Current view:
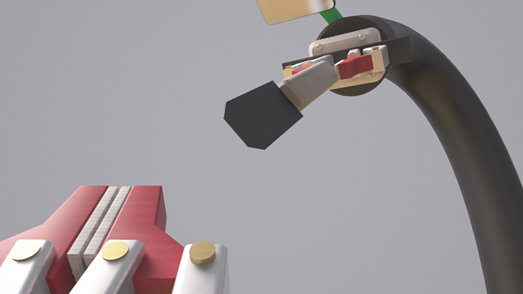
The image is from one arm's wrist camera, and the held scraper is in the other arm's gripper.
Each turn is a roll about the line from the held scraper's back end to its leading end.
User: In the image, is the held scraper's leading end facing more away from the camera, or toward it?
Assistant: Toward
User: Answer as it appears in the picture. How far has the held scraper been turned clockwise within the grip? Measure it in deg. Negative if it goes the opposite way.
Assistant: -30
